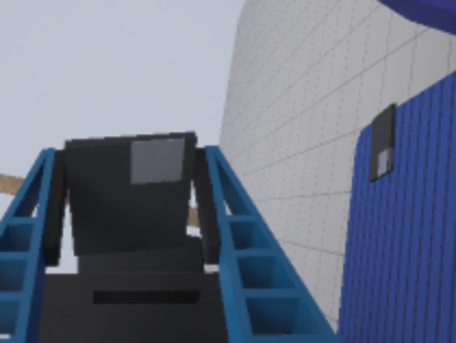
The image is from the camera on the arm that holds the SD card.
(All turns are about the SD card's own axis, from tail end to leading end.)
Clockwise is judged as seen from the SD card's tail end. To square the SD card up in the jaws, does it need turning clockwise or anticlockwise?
clockwise
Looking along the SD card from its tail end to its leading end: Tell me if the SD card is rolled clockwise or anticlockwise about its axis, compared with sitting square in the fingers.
anticlockwise
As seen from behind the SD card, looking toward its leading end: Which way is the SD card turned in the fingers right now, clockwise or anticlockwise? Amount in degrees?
6° anticlockwise
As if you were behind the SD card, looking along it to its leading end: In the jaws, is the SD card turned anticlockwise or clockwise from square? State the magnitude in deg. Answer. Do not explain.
6° anticlockwise
